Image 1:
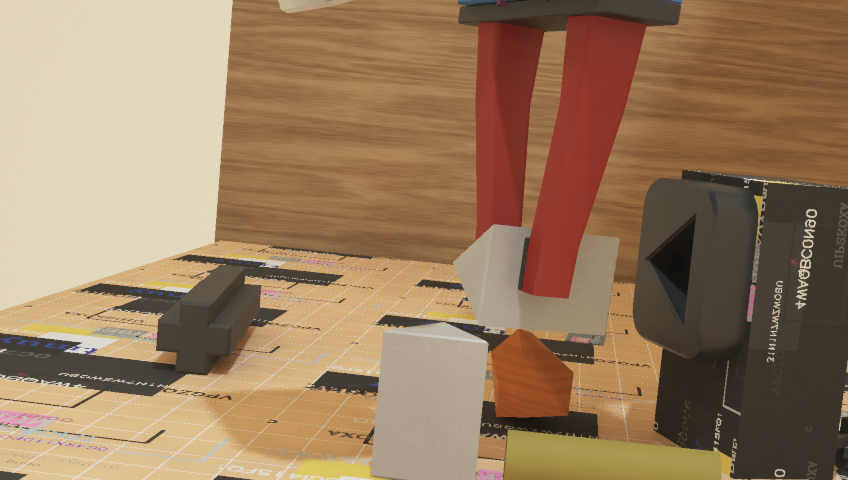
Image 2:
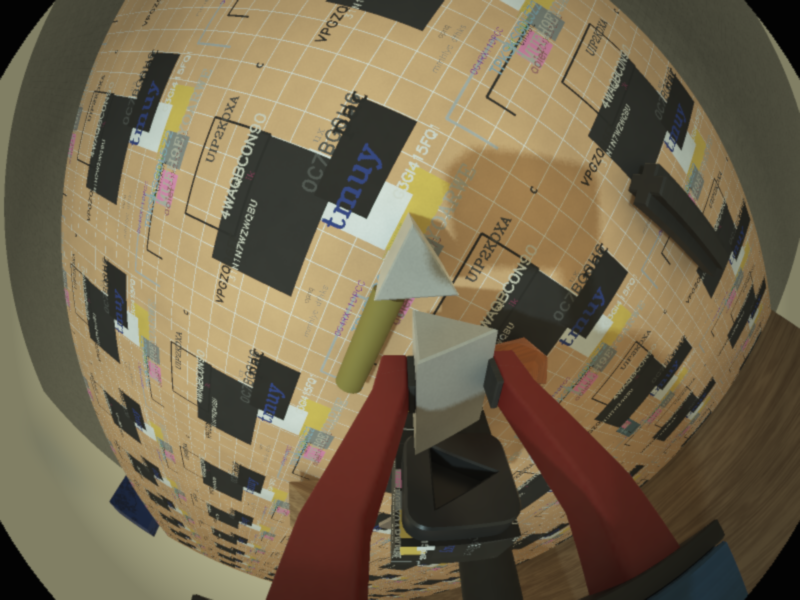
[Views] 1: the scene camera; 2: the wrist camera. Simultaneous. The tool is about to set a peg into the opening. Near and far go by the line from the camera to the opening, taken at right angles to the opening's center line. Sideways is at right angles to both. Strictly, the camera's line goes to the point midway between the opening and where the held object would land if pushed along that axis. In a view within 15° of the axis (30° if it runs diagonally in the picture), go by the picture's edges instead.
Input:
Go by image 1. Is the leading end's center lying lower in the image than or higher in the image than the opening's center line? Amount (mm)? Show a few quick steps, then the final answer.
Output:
Leading end at x=599, y=282, opening at x=673, y=268
Gap along the axis ≈ 32.3 mm
Pushed straight in, it lands at x=691, y=287
Its miss has a component of 18.2 px down in the image
Scale that way ≈ 3.03 px/mm
Offset = 18.2 / 3.03 = 6.0 mm
=> 6.0 mm lower

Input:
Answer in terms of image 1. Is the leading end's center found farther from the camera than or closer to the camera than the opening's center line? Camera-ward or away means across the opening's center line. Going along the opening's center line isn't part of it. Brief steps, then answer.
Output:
Image 1: leading end at x=599, y=282, opening at x=673, y=268
Image 2: leading end at x=435, y=423, opening at x=454, y=473
Let g be the gap along the axis, d the offset away from image 1's camera, and s the offset downward in image 1
s ≈ 6.0 mm
In image 1 it looks 22.8 mm out along the axis: 0.89 g + 0.45 d = 22.8
In image 2 it looks -14.7 mm across the axis (right is positive): 0.84 d - 0.54 s = -14.7
Solving: g = 32.5 mm, d = -13.6 mm
=> Closer

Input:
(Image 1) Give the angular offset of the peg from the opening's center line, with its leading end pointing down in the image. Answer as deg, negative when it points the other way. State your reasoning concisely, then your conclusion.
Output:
Leading end at x=599, y=282
30 mm back along its center line: x=515, y=274
If it were straight, that would be at x=510, y=277
The difference has a component of 3.3 px up in the image
At about 3.22 px/mm, that's 3.3 / 3.22 = 1.0 mm
Its rear end leans asin(1.0 / 30) = 2° that way, so its leading end points down in the image
=> 2

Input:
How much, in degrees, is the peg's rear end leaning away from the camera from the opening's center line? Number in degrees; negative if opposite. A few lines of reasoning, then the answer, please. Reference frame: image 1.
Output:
Leading end at x=599, y=282
30 mm back along its center line: x=515, y=274
If it were straight, that would be at x=510, y=277
The difference has a component of 3.5 px closer to the camera
At about 1.08 px/mm, that's 3.5 / 1.08 = 3.2 mm
Its rear end leans asin(3.2 / 30) = 6° that way, so its leading end points farther from the camera
=> -6
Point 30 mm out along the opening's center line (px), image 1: x=590, y=263
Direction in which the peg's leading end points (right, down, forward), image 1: [0.93, 0.10, 0.37]
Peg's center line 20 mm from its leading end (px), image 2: x=439, y=388
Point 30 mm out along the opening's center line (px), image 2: x=470, y=435
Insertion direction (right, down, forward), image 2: [-0.08, 0.92, 0.39]
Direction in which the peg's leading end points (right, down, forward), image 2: [0.02, 0.90, 0.43]
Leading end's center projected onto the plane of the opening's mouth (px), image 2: x=424, y=467
